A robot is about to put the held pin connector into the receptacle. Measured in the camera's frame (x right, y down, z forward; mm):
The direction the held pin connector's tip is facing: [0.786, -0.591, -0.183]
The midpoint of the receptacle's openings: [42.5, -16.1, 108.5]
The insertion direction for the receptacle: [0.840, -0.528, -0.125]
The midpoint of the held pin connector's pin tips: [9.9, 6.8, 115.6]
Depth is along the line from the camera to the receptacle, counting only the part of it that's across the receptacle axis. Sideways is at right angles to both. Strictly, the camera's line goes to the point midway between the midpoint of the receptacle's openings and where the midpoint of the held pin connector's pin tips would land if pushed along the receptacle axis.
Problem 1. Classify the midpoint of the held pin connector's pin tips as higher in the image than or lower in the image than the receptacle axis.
Lower
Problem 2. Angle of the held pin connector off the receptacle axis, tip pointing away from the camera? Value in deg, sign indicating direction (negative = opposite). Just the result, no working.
-3.8
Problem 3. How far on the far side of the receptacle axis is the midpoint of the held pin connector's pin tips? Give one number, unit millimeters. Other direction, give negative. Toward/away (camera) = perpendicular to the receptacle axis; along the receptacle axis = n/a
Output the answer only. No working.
2.3
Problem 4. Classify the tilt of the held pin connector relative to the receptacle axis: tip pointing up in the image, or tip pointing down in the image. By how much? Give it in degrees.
4.4 deg up
